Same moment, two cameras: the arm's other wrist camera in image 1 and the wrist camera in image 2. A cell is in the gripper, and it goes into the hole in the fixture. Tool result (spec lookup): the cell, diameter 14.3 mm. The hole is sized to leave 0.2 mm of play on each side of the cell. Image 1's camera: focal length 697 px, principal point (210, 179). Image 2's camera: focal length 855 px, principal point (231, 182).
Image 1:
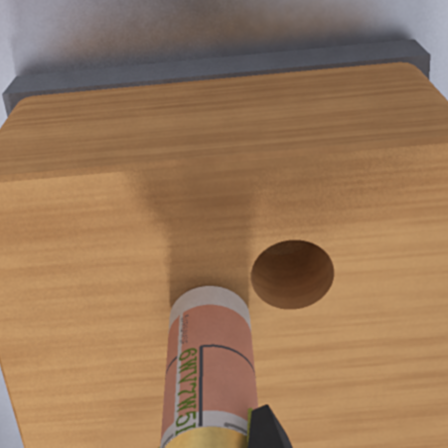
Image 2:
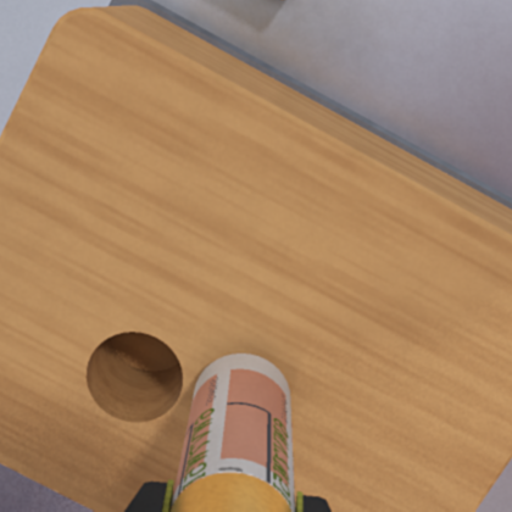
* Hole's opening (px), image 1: (292, 275)
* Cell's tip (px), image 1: (209, 318)
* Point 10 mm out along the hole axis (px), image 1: (299, 310)
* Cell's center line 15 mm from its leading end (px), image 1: (210, 376)
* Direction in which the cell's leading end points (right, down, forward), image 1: [-0.01, -0.44, 0.90]
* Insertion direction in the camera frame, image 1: [-0.01, -0.44, 0.90]
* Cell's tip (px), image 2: (242, 397)
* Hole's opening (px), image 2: (134, 377)
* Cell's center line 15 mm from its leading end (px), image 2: (238, 449)
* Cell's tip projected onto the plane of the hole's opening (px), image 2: (242, 391)
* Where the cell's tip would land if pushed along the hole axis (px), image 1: (209, 310)
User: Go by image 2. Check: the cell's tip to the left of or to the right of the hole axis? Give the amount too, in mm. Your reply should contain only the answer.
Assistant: 16.4 mm right
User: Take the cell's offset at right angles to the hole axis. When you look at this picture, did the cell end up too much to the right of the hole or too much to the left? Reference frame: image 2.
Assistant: right
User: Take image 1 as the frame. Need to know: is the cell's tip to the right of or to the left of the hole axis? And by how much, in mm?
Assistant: 15.3 mm left
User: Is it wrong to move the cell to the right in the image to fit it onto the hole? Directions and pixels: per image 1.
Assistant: No
